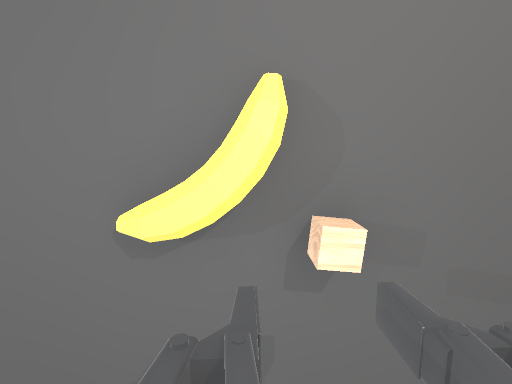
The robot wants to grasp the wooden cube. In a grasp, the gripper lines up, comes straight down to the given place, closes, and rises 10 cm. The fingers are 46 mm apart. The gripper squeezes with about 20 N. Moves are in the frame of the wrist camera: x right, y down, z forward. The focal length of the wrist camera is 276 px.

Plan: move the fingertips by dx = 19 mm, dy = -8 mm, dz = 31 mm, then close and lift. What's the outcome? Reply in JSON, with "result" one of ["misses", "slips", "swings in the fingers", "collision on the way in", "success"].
{"result": "misses"}
